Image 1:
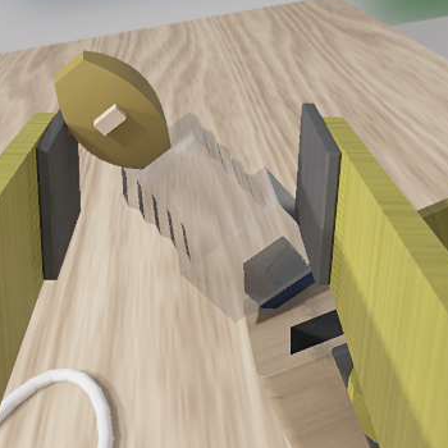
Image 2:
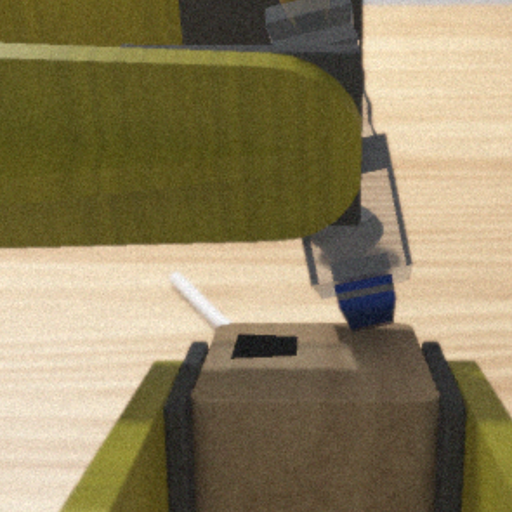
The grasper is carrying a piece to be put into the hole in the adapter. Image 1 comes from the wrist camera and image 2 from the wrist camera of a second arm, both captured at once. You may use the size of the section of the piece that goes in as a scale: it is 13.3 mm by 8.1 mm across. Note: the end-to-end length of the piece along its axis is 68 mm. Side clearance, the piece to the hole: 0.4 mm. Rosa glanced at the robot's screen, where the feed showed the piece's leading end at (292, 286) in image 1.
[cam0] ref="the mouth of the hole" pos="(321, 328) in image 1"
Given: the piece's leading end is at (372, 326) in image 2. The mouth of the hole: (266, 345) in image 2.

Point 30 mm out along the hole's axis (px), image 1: (264, 197)
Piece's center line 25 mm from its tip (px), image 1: (220, 216)
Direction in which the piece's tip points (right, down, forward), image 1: [0.63, 0.63, 0.46]
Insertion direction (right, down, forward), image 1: [0.40, 0.86, 0.32]
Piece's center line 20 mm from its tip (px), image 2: (344, 189)
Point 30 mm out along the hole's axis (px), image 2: (262, 126)
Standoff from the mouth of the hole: 0.22 cm
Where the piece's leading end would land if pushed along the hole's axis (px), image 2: (372, 341)
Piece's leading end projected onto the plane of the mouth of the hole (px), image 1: (295, 294)
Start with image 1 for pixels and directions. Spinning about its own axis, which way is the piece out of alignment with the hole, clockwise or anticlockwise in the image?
It's out clockwise.
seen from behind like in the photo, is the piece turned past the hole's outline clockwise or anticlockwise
clockwise
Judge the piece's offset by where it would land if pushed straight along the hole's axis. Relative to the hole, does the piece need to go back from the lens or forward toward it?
Forward toward the lens, 15.3 mm.
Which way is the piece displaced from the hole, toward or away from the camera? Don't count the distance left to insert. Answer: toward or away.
away
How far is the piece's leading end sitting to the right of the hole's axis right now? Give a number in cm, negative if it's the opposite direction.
-0.20
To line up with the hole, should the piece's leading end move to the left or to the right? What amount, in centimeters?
0.20 cm right
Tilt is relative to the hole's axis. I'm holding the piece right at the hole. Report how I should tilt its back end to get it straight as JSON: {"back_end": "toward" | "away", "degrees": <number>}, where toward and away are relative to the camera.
{"back_end": "away", "degrees": 12}
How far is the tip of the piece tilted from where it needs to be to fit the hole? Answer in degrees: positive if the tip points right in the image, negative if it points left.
+17°
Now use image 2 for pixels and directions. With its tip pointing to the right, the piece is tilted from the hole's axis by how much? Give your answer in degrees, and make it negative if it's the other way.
12
